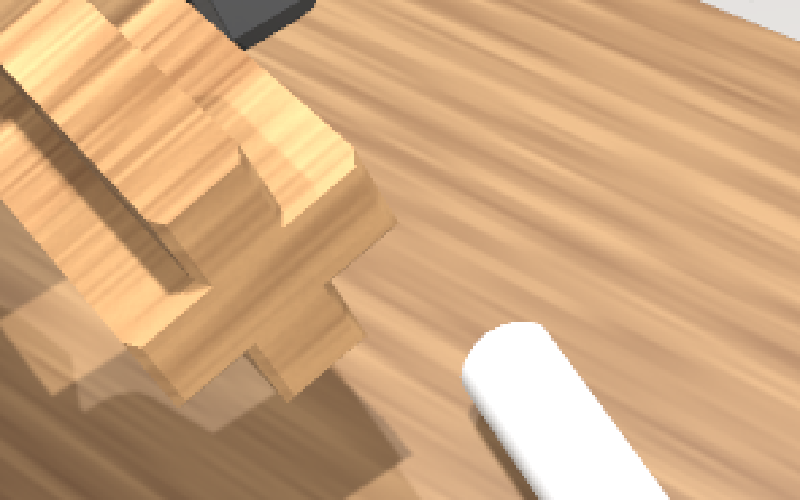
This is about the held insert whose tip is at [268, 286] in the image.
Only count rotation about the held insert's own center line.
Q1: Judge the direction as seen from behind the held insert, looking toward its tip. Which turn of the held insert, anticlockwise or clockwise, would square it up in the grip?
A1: anticlockwise
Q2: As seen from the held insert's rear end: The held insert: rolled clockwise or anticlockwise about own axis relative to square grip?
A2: clockwise
